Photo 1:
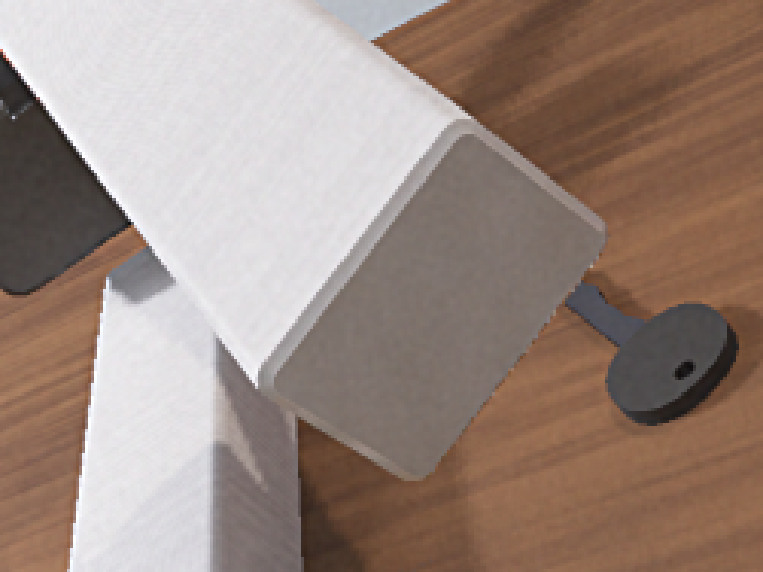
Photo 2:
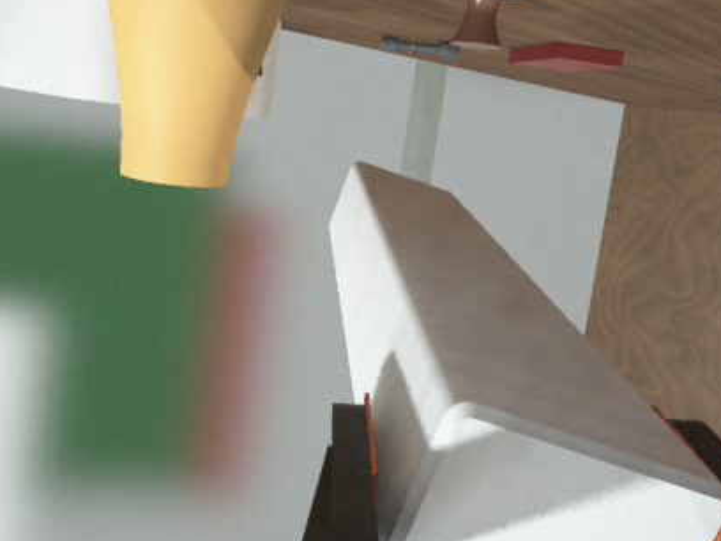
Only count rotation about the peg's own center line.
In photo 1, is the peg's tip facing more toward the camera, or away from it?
toward
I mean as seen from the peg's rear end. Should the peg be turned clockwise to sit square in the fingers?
no
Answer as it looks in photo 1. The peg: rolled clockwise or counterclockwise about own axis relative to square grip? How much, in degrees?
19° counterclockwise
